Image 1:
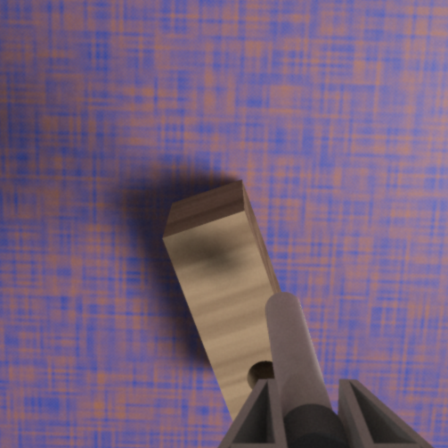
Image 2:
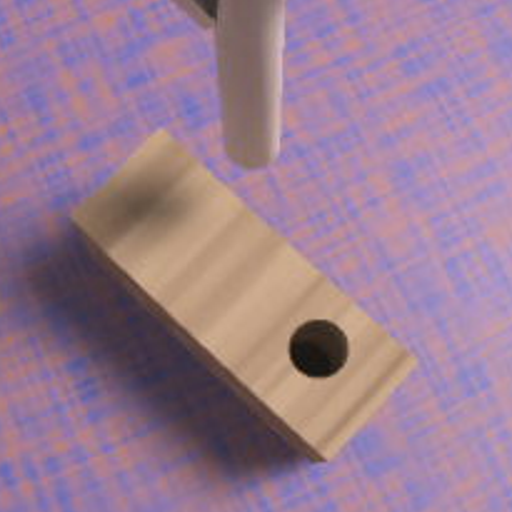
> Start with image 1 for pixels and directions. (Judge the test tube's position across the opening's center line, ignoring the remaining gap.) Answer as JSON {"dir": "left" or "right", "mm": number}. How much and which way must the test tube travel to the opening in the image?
{"dir": "left", "mm": 7.0}
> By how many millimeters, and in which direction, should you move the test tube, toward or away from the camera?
31.7 mm away from the camera
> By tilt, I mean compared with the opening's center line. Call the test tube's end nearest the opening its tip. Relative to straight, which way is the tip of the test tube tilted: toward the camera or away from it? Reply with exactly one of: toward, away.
away
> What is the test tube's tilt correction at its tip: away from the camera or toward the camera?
The tip needs 5° toward the camera.
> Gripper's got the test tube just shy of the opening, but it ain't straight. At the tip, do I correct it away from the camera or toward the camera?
Toward
